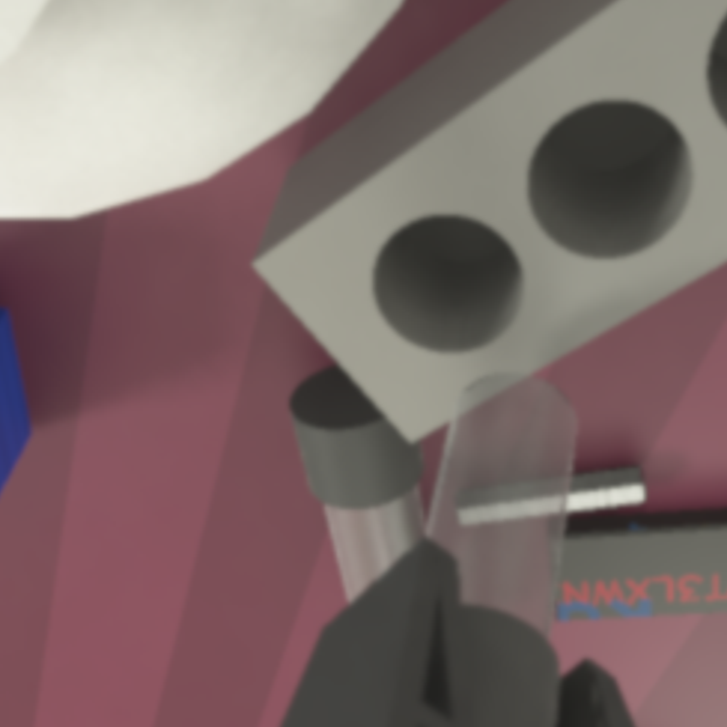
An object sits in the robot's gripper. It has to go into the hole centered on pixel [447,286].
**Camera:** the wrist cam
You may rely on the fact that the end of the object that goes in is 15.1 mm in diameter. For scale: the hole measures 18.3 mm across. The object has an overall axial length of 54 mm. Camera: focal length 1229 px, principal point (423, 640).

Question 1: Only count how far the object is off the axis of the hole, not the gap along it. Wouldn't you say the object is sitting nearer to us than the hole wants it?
No
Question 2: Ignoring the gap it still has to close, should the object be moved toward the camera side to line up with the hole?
Yes
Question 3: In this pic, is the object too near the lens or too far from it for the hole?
Too far
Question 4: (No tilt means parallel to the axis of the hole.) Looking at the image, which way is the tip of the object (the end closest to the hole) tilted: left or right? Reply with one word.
right
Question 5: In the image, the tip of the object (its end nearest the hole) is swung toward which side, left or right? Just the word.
right
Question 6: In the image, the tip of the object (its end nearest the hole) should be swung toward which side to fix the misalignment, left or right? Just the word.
left
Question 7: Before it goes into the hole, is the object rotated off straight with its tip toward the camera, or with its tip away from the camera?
It's rotated with its tip toward the camera.
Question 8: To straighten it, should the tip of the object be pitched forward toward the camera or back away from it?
The tip should be pitched back away from the camera.
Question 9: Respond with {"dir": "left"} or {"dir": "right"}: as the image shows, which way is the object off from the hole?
{"dir": "right"}
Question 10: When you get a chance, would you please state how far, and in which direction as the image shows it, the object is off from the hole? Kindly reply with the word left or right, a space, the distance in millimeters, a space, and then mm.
right 9.7 mm
